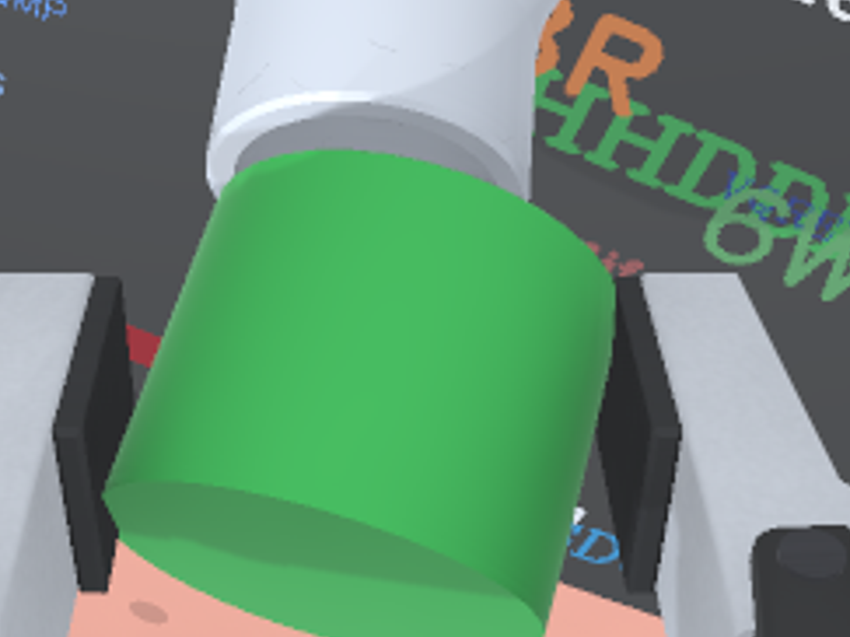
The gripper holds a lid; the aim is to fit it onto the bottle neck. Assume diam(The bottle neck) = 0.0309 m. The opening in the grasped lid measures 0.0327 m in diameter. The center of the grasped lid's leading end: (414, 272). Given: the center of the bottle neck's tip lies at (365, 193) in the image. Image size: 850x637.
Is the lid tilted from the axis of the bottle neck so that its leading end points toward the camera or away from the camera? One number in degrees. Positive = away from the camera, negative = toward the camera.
-1
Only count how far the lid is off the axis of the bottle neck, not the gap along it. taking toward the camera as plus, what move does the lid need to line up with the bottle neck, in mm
-3.3 mm
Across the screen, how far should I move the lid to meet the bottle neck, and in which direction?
5.3 mm to the left
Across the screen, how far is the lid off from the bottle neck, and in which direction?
5.3 mm to the right
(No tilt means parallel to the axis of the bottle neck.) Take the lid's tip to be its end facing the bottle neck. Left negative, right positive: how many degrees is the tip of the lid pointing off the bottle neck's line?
10°
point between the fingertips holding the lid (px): (367, 358)
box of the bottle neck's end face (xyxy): [211, 101, 522, 270]
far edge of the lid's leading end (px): (401, 359)
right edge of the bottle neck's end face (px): (521, 210)
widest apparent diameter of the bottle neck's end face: 313 px
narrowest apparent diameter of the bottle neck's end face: 166 px
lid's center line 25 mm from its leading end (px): (334, 530)
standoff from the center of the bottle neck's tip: 9.7 mm
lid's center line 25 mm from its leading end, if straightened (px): (387, 539)
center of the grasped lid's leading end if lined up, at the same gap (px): (354, 283)
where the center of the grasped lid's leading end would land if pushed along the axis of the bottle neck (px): (424, 181)
